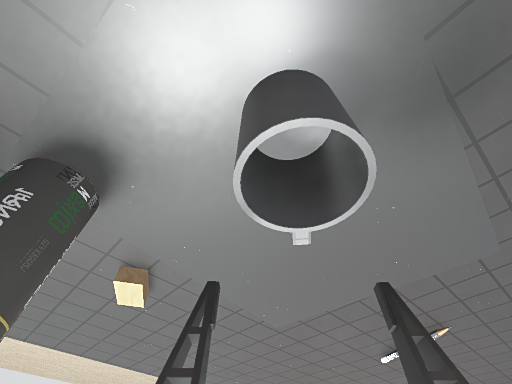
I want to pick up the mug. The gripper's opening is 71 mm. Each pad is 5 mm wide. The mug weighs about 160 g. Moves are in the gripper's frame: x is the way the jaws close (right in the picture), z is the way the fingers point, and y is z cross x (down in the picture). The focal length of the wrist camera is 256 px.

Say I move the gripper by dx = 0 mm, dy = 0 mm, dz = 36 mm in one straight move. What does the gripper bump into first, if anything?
Nothing

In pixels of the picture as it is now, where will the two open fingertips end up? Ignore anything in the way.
(227, 227) and (352, 227)

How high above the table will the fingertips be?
74 mm

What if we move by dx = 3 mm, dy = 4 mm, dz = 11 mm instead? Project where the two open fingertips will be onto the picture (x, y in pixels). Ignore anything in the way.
(230, 268) and (371, 269)

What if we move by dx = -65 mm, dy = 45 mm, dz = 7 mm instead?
(120, 314) and (239, 315)

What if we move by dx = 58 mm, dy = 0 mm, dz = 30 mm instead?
(332, 235) and (463, 236)

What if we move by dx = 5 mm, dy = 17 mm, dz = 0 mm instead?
(233, 302) and (375, 304)

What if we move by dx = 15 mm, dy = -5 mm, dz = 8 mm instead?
(252, 264) and (404, 264)

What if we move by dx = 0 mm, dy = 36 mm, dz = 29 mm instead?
(230, 274) and (342, 275)

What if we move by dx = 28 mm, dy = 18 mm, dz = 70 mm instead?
(273, 209) and (373, 209)

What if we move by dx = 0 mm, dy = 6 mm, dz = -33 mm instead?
(211, 371) and (400, 373)
